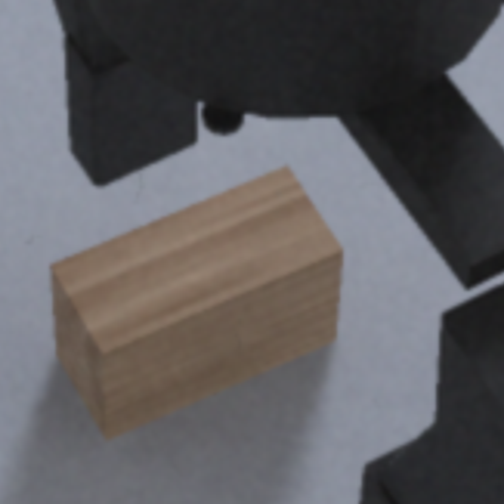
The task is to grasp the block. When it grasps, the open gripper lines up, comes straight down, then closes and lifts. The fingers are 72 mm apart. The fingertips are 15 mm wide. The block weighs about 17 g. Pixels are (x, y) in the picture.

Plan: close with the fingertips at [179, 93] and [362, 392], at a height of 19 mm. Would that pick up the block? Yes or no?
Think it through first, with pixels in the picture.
Way in: clear.
The fingers overlap it by 10 mm from their tips.
Width at the pads: 20 mm
Once gripped, the pads press on it head-on.
Weight: about 17 g
Center of mass: [196, 303], 18 mm horizontally from the middle of where it's gripped
The pads can hold that.
Answer: Yes
